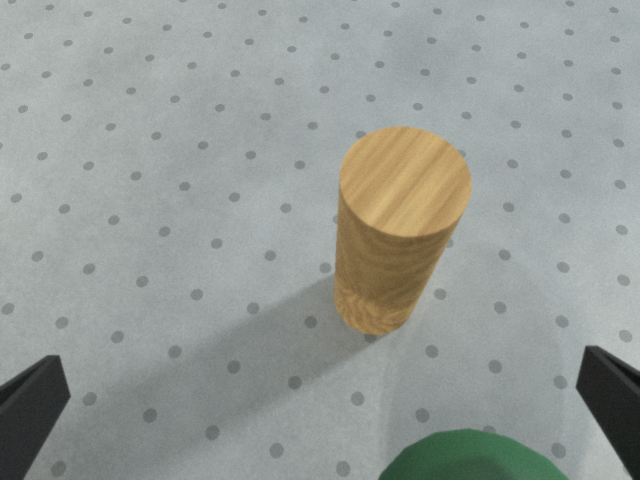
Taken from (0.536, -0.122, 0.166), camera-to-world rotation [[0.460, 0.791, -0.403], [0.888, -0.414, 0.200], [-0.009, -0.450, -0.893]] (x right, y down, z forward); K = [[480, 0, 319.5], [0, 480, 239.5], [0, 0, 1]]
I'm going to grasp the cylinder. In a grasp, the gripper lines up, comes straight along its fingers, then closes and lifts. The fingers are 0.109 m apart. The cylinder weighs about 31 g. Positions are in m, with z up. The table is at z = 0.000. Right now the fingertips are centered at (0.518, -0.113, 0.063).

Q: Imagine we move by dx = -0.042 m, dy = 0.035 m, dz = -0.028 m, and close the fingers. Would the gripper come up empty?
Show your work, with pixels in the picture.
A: Open fingertips: (185, 219) and (533, 212)
Their height above the table: 0.035 m
Way in: clear.
The fingers overlap it by 0.041 m from their tips.
Width at the pads: 0.029 m
Once gripped, the pads press on it head-on.
Weight: about 31 g
Center of mass: (385, 250)
The pads can hold that.
Answer: No
